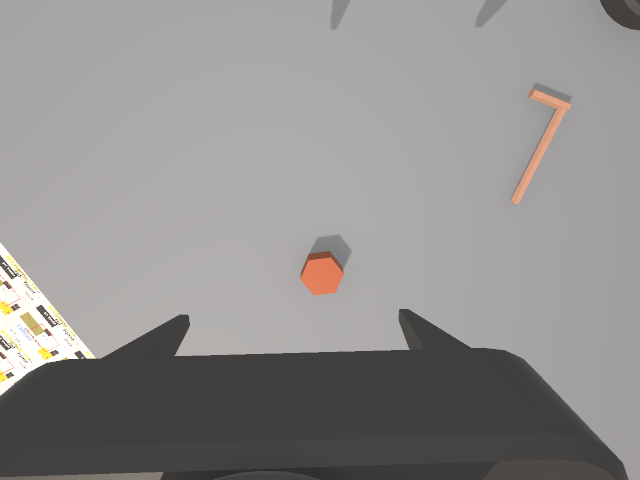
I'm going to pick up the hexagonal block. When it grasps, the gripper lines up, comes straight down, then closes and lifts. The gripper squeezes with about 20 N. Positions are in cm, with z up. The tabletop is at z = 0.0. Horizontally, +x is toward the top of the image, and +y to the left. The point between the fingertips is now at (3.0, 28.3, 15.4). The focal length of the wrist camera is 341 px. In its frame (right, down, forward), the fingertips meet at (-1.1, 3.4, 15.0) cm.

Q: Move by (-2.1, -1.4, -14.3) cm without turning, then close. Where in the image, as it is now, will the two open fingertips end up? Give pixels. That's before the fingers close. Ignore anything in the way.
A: (266, 256) and (373, 253)

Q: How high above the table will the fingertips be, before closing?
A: 1.1 cm

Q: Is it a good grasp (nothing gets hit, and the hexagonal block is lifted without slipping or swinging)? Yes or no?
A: No

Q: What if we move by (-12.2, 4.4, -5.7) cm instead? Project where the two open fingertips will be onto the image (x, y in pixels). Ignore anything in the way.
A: (174, 433) and (305, 429)

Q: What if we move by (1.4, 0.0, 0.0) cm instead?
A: (185, 289) and (401, 284)
